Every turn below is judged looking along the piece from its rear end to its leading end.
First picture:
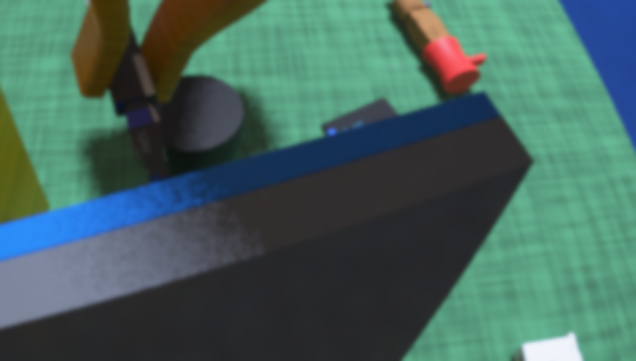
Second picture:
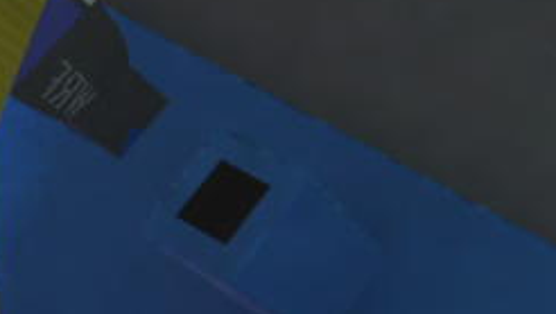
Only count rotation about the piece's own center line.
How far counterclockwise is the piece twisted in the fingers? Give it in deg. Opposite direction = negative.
-26

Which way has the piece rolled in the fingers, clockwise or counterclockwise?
Clockwise
